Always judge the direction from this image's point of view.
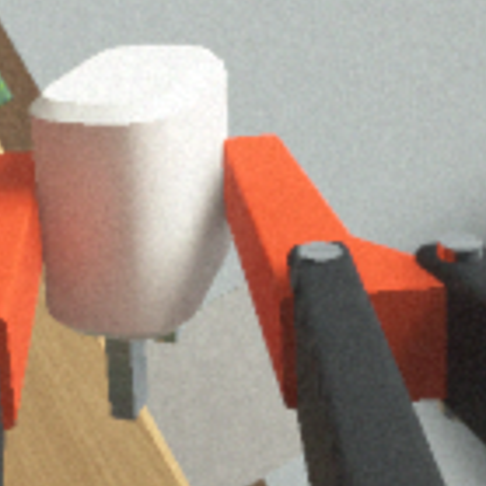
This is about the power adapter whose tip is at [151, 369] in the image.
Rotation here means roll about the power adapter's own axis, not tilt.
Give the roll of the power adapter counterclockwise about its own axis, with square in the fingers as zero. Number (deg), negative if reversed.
-20
